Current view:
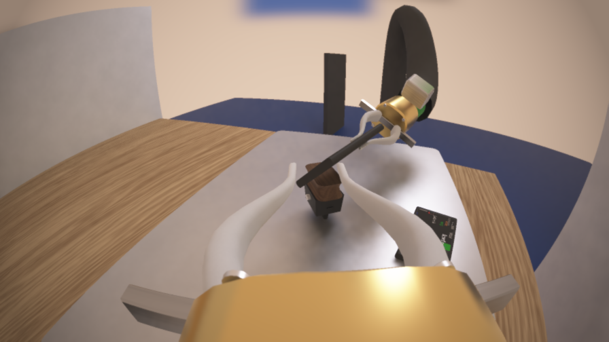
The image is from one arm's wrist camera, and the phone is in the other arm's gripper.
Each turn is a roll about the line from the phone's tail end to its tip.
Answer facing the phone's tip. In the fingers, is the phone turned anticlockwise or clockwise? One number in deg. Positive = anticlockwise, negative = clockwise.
-18.5

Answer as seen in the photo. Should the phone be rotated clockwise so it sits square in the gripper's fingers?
No

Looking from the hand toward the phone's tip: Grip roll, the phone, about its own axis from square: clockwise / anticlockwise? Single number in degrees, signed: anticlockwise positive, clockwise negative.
18.5
